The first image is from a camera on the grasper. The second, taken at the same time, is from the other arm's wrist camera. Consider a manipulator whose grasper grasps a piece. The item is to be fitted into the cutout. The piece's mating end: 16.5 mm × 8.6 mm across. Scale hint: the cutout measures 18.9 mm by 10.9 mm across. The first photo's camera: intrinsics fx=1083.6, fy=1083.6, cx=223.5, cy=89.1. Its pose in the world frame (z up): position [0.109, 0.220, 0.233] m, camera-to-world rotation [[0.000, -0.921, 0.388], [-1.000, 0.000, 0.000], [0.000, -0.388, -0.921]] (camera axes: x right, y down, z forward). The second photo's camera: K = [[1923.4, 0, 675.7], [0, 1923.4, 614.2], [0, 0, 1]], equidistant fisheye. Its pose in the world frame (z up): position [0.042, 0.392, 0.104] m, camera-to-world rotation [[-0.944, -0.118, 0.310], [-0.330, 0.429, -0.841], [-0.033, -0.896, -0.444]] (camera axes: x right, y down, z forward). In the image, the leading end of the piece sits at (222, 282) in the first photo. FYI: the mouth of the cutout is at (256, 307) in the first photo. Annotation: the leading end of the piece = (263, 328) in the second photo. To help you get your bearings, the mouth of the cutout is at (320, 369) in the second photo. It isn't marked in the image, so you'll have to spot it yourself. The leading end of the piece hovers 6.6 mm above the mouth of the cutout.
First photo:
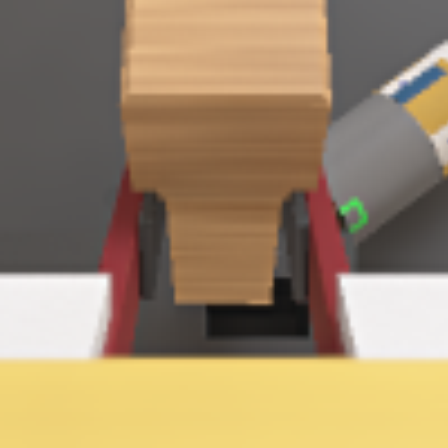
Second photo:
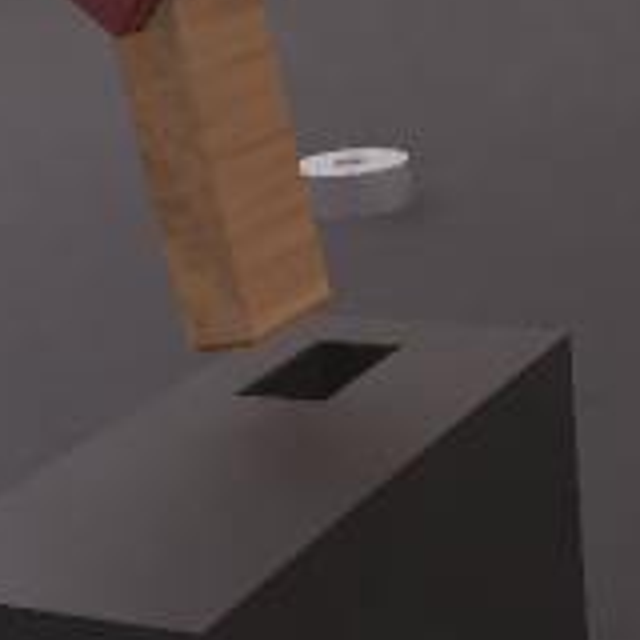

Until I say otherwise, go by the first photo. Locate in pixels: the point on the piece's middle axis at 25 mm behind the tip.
(223, 222)
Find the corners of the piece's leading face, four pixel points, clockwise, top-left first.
(182, 265), (263, 265), (264, 300), (181, 300)
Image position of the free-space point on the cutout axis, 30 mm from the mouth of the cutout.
(261, 268)
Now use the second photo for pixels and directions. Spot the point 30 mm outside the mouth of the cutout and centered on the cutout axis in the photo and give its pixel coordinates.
(294, 107)
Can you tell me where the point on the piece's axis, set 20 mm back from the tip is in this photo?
(220, 152)
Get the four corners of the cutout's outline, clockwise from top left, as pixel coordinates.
(236, 394), (319, 340), (400, 345), (321, 400)
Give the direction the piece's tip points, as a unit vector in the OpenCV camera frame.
[0.18, 0.90, 0.38]
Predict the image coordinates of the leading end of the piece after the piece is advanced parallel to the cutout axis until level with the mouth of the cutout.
(270, 385)
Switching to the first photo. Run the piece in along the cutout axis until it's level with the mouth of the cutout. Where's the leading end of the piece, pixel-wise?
(222, 290)
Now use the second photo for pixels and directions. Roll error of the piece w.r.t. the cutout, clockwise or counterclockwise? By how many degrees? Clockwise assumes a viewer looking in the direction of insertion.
0°
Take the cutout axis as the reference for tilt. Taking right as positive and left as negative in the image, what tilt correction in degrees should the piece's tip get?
-8°
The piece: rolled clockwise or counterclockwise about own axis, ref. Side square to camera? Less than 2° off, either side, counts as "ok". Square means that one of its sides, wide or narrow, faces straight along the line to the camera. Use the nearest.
Clockwise
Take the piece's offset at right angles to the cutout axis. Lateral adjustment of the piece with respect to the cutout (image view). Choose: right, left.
Right
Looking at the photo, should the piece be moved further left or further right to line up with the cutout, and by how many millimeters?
Further right, 6 mm
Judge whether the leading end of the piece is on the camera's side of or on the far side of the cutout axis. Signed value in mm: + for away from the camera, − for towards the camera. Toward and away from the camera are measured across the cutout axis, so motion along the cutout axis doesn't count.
-4
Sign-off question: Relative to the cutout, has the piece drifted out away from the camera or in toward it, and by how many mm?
In toward the camera, 4 mm
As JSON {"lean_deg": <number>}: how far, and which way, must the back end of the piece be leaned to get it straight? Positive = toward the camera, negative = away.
{"lean_deg": 5}
